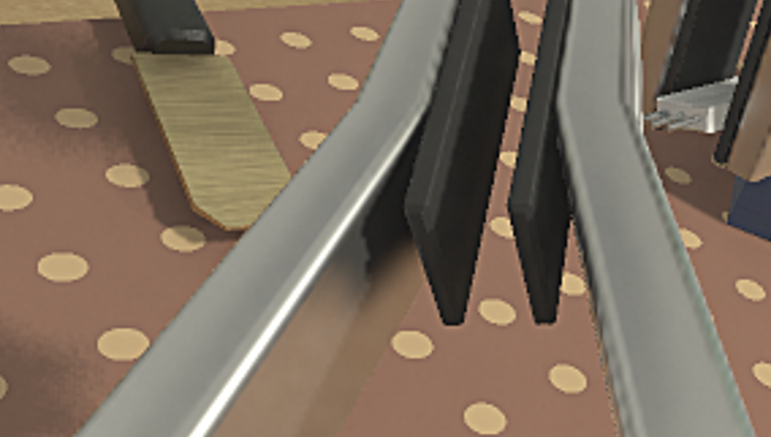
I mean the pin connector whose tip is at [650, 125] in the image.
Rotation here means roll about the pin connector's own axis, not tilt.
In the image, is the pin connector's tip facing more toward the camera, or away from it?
toward
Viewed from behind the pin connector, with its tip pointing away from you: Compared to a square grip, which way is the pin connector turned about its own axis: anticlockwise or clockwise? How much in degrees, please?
clockwise, 16°
